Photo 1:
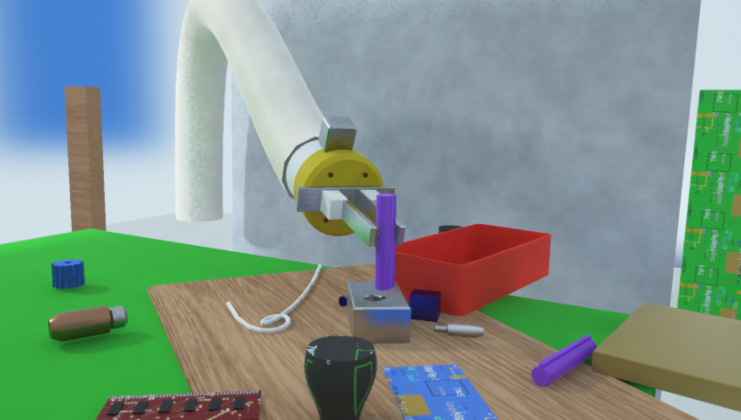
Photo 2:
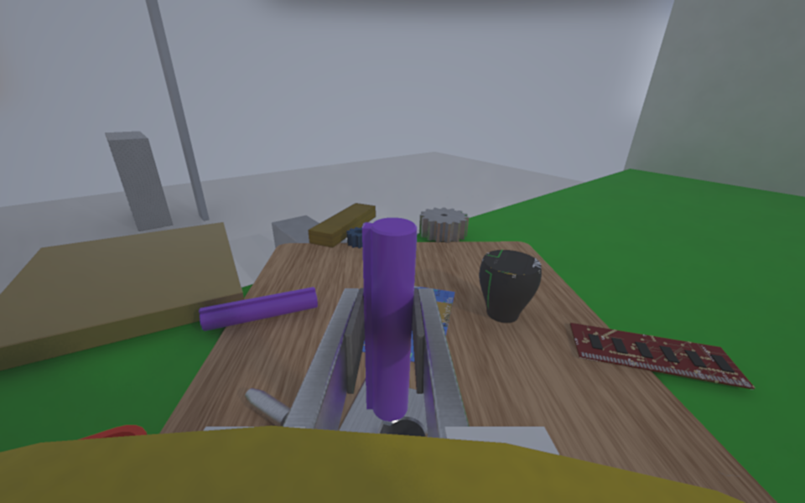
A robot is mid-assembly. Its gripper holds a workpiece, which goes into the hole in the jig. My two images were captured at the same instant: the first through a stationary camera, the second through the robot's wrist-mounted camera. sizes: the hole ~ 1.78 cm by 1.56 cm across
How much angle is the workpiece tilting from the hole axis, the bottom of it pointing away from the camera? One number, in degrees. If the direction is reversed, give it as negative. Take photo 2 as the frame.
0.2
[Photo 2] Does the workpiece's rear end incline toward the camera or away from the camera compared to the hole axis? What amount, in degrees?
toward, 0.2°
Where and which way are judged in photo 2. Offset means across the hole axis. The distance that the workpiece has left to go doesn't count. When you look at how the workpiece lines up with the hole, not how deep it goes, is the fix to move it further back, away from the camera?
No
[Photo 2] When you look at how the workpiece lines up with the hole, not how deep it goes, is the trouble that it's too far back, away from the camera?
Yes
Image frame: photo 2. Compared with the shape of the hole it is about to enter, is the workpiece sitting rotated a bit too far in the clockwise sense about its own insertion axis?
No
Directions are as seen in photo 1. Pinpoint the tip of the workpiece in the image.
[383, 288]
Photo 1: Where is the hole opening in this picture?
[373, 298]
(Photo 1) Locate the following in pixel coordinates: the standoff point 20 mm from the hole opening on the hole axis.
[374, 273]
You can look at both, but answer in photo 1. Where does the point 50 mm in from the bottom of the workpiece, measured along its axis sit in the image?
[384, 226]
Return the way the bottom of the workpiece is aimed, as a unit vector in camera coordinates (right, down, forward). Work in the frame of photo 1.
[-0.01, 0.99, 0.15]
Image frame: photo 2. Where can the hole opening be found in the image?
[405, 435]
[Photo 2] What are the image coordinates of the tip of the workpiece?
[390, 407]
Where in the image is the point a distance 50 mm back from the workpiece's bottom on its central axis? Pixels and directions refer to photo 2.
[392, 298]
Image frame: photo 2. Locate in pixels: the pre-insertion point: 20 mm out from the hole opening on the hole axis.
[406, 398]
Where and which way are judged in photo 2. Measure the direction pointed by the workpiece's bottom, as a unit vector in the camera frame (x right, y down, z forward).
[-0.03, 0.90, 0.44]
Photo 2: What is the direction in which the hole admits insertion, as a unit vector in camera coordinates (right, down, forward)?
[-0.02, 0.90, 0.44]
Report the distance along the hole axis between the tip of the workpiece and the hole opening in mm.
9 mm
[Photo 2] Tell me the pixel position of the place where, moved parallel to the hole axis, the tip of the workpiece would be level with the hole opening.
[390, 423]
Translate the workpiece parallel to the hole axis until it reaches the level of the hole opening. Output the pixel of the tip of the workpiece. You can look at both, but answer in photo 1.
[383, 299]
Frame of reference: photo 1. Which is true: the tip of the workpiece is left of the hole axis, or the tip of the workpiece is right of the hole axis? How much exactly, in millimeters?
right, 8 mm
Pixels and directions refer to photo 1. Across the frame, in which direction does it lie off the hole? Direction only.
right
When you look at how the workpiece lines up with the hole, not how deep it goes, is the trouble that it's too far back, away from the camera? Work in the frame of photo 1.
No
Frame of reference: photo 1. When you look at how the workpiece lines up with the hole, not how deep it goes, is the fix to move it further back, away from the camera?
Yes
